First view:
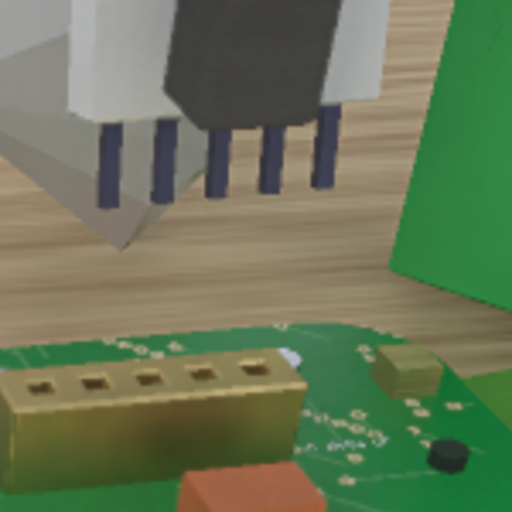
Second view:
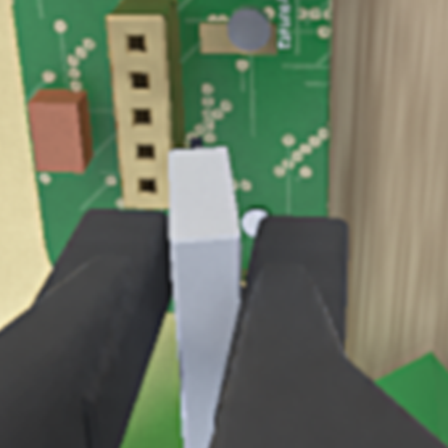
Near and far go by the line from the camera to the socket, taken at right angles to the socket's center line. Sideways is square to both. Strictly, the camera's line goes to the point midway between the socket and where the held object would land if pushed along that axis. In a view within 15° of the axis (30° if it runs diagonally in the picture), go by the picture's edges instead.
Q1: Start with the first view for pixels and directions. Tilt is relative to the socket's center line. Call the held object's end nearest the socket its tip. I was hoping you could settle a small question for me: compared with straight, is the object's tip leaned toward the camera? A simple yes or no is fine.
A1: Yes
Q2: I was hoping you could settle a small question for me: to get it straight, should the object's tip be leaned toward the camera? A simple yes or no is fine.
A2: No
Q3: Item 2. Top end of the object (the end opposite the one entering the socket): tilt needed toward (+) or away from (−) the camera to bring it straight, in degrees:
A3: 11°
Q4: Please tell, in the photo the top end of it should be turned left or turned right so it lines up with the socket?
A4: right
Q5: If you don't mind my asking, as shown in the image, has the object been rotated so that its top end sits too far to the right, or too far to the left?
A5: Its top end sits 6° too far to the left.
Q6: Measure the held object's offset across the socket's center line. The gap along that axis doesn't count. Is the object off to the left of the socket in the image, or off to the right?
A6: It's off to the right.
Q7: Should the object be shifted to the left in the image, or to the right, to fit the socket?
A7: It should be shifted to the left.
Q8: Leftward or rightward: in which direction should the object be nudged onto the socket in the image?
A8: Leftward
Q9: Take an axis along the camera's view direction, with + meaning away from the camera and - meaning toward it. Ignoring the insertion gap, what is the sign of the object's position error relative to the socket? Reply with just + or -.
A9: +
